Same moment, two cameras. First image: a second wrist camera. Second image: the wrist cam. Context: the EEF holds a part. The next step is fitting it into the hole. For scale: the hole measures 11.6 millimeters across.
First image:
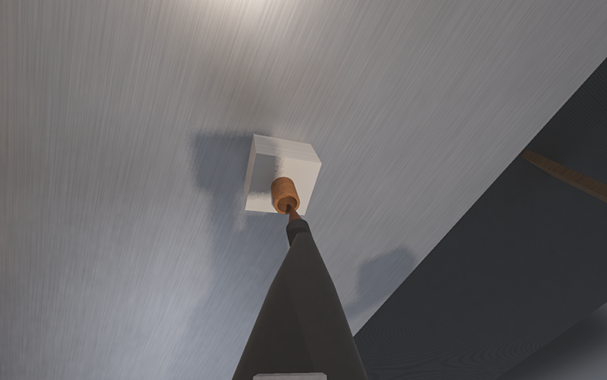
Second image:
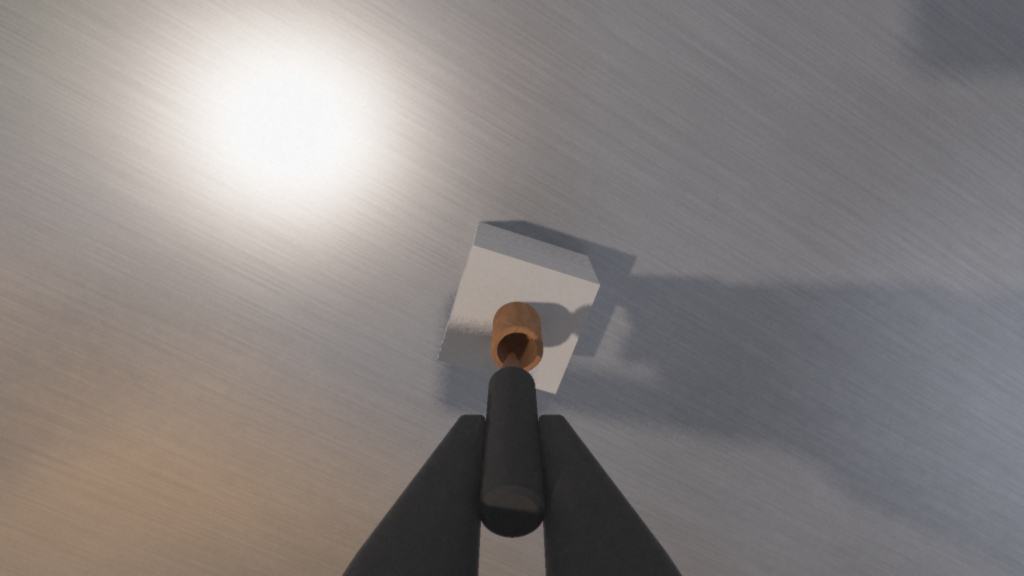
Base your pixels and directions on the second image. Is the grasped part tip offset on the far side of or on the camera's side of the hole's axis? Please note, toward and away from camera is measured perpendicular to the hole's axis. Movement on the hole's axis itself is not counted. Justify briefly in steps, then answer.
The second image: tip at [511, 355], hole at [517, 350]
The first image: tip at [291, 208], hole at [287, 204]
Let g be the gap along the axis, d the offset away from the second image's camera, and s the offset to the right in the second image
s ≈ -1.5 mm
In the second image it looks 1.3 mm out along the axis: 0.46 g + 0.89 d + 0.01 s = 1.3
In the first image it looks 2.7 mm out along the axis: 0.6 g - 0.1 d + 0.79 s = 2.7
Solving: g = 6.2 mm, d = -1.7 mm
Answer: Camera's side
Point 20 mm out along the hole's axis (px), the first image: [293, 227]
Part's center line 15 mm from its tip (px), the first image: [296, 225]
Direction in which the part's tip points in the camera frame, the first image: [-0.21, -0.52, 0.83]
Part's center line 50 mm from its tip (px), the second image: [511, 481]
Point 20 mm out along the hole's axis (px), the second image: [517, 387]
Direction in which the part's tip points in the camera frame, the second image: [0.00, -0.35, 0.94]
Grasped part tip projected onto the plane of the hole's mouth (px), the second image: [511, 345]
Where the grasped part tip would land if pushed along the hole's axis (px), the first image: [289, 201]
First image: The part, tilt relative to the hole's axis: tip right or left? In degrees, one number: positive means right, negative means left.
0
